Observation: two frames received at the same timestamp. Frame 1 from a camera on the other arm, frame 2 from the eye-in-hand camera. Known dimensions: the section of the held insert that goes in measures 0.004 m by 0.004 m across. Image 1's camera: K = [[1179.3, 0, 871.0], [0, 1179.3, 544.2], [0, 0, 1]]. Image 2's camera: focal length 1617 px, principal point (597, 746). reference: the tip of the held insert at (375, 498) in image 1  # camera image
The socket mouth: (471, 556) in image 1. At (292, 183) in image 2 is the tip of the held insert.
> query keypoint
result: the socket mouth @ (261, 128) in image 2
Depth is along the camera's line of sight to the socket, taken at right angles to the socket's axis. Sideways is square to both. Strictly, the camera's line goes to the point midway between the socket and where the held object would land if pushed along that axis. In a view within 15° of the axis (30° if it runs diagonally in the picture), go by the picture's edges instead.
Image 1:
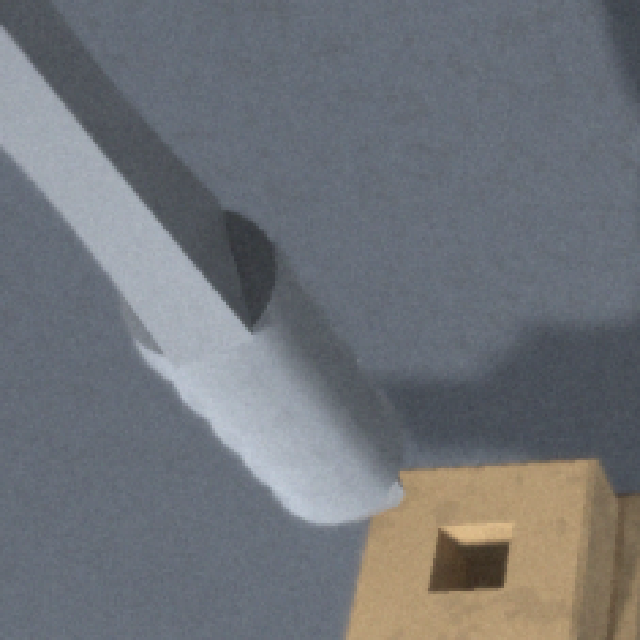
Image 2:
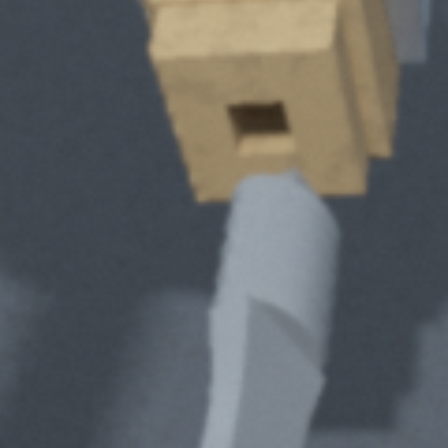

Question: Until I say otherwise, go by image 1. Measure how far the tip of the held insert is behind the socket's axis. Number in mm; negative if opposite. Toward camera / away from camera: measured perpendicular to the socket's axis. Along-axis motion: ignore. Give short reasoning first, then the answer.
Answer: Image 1: tip at (375, 498), socket at (471, 556)
Image 2: tip at (292, 183), socket at (261, 128)
Let g be the gap along the axis, d the offset away from image 1's camera, and s the offset to the right in image 1
s ≈ -2.2 mm
In image 1 it looks 5.5 mm out along the axis: 0.59 g + 0.8 d + 0.02 s = 5.5
In image 2 it looks 2.9 mm across the axis (right is positive): 0.86 d - 0.5 s = 2.9
Solving: g = 6.6 mm, d = 2.1 mm
Answer: +2.1
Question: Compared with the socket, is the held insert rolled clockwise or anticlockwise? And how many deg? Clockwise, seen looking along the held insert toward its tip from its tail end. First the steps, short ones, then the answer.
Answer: Across its tip, its midline runs from (355, 505) to (394, 490)
Matched to the socket, that would run from (355, 499) to (394, 497)
So it's rolled about 24° anticlockwise
Answer: Anticlockwise, 24 degrees
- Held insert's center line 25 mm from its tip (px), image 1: (79, 134)
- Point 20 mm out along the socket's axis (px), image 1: (309, 338)
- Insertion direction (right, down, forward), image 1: [0.07, 0.49, 0.87]
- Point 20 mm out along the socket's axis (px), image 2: (230, 306)
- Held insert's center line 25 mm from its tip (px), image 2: (257, 426)
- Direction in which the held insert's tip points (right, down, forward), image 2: [-0.01, -0.84, 0.54]
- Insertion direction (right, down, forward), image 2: [-0.01, -0.84, 0.54]
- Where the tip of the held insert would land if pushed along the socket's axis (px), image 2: (300, 129)
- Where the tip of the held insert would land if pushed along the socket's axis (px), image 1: (421, 555)
